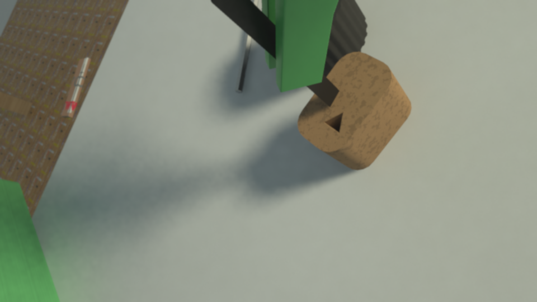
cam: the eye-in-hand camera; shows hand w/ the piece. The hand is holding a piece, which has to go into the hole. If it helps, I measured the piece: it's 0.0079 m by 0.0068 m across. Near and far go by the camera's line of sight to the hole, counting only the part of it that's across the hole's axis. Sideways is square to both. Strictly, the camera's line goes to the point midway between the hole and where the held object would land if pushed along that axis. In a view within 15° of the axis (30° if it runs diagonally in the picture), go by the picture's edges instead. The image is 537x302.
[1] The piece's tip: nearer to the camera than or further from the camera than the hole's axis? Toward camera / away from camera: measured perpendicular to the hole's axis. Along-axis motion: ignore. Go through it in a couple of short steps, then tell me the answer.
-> Tip at x=330, y=97, hole at x=335, y=122
Gap along the axis ≈ 0.1 mm
Pushed straight in, it lands at x=330, y=97
Its miss has a component of 19.7 px further from the camera
Scale that way ≈ 2.03 px/mm
Offset = 19.7 / 2.03 = 9.7 mm
Answer: further
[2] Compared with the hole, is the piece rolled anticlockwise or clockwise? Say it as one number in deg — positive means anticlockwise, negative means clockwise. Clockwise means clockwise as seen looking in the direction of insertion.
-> -22
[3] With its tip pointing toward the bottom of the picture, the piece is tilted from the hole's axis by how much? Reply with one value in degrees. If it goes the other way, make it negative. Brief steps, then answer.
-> Tip at x=330, y=97
50 mm back along its center line: x=263, y=34
If it were straight, that would be at x=263, y=34
The difference has a component of 0.0 px toward the top of the picture
At about 3.31 px/mm, that's 0.0 / 3.31 = 0.0 mm
Its rear end leans asin(0.0 / 50) = 0° that way
Answer: 0
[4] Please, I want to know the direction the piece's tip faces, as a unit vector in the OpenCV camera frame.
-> [0.55, 0.27, 0.79]
